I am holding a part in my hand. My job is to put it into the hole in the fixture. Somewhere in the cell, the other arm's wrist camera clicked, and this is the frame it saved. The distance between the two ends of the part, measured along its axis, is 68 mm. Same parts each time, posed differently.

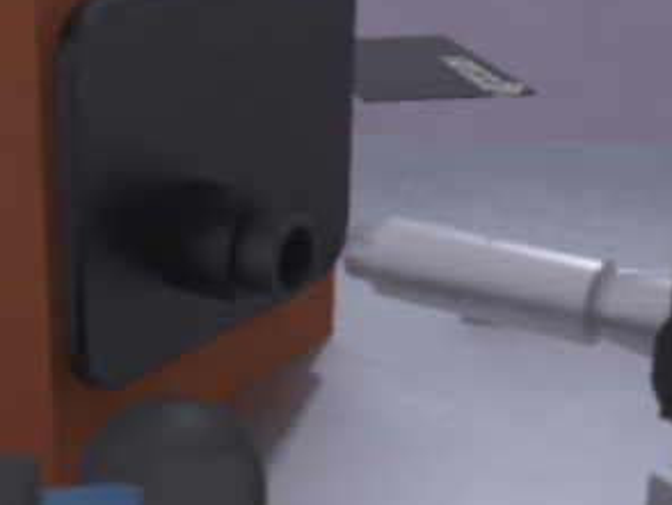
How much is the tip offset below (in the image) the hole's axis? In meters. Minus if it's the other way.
-0.003

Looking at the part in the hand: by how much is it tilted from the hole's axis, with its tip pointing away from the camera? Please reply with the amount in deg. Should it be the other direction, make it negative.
0.0
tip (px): (357, 249)
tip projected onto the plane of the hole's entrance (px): (296, 235)
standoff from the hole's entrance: 0.010 m

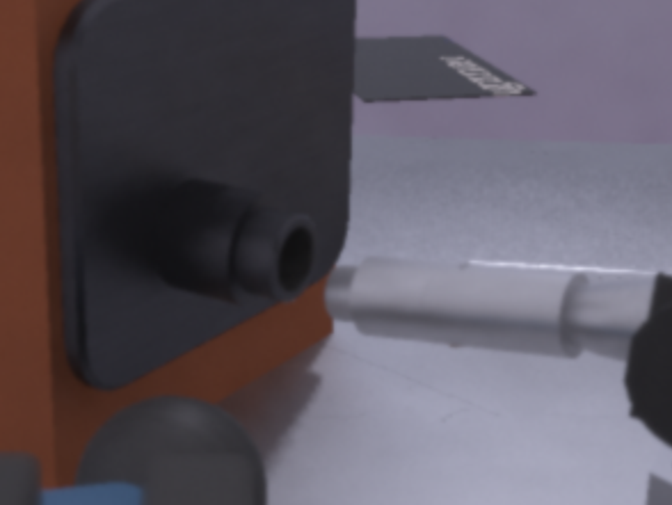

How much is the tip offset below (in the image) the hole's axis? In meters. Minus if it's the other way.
0.003

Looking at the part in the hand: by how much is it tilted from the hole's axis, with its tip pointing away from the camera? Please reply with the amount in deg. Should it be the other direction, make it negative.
2.7
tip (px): (339, 292)
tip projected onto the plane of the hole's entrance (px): (296, 282)
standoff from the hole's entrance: 0.007 m

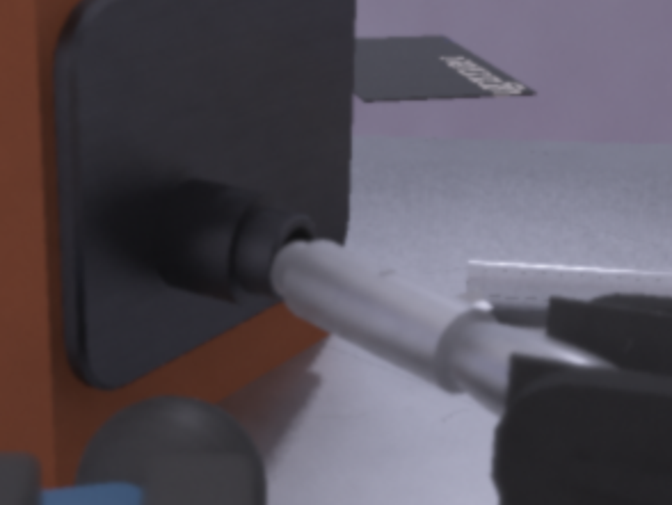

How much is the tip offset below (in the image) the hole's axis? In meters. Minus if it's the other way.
0.001

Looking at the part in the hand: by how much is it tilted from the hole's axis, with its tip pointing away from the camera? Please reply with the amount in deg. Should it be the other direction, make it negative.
18.9
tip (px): (293, 269)
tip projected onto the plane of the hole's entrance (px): (281, 266)
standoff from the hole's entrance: 0.002 m

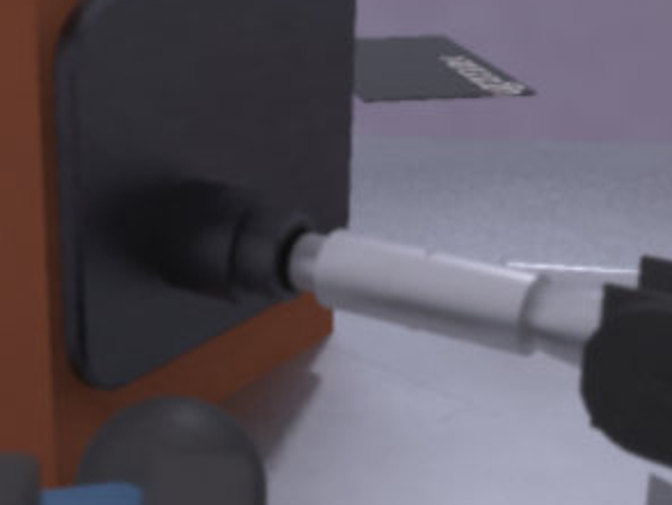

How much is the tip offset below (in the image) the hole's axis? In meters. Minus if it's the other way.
0.000

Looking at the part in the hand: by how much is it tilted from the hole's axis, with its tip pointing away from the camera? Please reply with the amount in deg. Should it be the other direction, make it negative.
0.0
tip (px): (304, 261)
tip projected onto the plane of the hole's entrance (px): (296, 259)
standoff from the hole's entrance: 0.001 m

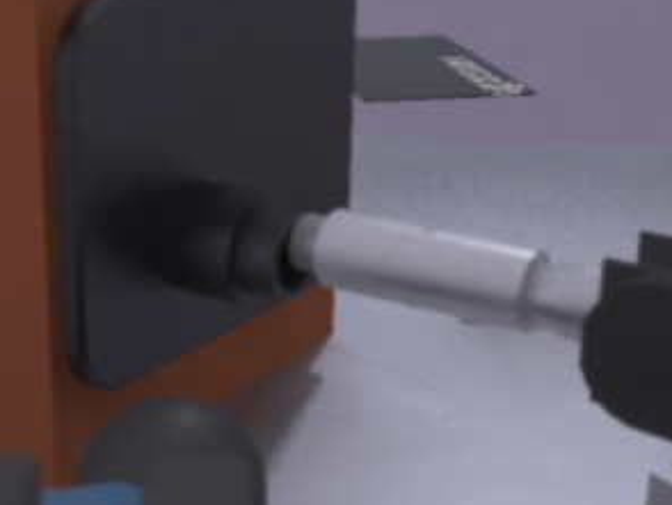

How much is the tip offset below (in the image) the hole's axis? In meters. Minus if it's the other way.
-0.003

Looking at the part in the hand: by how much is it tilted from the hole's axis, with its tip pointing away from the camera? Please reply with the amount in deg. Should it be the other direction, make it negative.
-0.4
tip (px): (303, 241)
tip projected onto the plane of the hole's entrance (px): (302, 240)
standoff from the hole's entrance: 0.000 m
